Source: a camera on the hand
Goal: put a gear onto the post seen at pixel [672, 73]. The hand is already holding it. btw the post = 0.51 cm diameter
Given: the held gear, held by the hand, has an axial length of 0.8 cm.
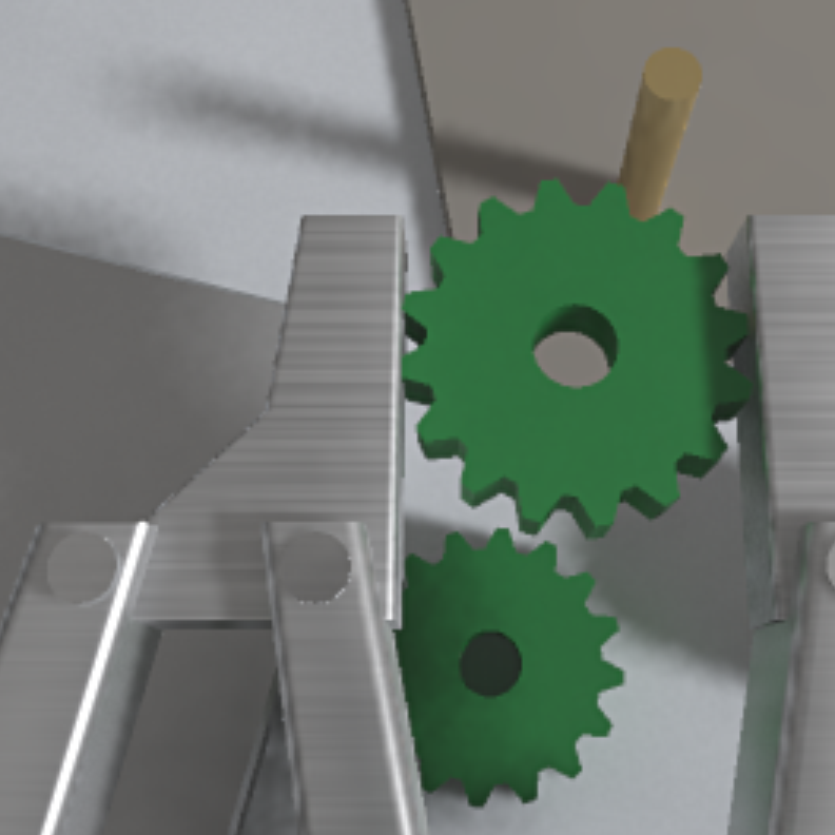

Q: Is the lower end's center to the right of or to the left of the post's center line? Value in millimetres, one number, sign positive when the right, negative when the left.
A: -2.1

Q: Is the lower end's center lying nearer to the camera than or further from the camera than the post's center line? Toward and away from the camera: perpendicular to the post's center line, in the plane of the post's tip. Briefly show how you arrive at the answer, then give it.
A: Lower end at (568,370), post at (672,73)
Gap along the axis ≈ 6.0 mm
Pushed straight on, it lands at (564,387)
Its miss has a component of 330.1 px nearer to the camera
Scale that way ≈ 11.21 px/mm
Offset = 330.1 / 11.21 = 29.4 mm
Answer: nearer
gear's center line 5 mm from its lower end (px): (573,354)
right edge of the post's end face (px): (701,80)
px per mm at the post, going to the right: 11.5
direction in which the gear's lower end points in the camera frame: [0.00, 0.33, 0.94]
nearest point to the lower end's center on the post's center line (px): (681,43)
